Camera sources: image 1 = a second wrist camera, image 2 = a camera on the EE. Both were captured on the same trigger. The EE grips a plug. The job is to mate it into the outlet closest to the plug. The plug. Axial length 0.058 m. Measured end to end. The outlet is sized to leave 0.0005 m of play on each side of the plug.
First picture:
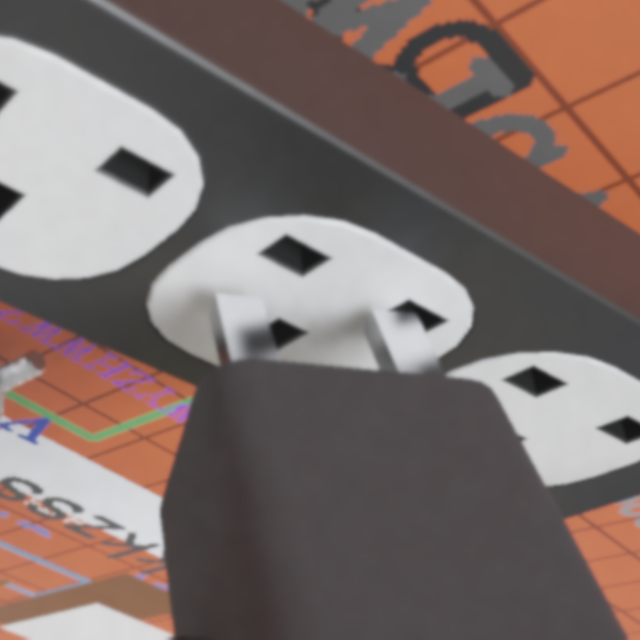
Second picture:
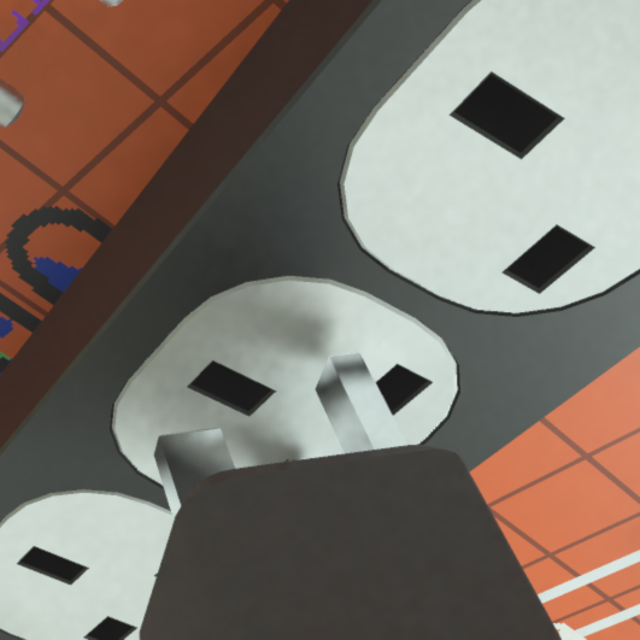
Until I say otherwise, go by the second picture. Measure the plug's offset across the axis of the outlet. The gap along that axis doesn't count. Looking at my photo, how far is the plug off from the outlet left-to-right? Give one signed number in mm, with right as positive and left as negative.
-4.8 mm

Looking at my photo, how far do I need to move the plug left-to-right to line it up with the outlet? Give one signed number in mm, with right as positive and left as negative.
+4.8 mm

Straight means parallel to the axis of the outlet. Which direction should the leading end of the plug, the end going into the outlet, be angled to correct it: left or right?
right

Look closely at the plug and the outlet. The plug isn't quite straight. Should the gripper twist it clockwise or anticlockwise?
clockwise

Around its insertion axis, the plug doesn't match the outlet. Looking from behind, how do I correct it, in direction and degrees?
Clockwise by 25°

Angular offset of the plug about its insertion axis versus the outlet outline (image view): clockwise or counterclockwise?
counterclockwise

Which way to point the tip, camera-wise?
Away from the camera.

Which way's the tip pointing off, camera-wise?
Toward the camera.

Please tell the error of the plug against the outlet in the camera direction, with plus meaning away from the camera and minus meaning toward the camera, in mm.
-1.8 mm

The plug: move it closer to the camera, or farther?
Farther
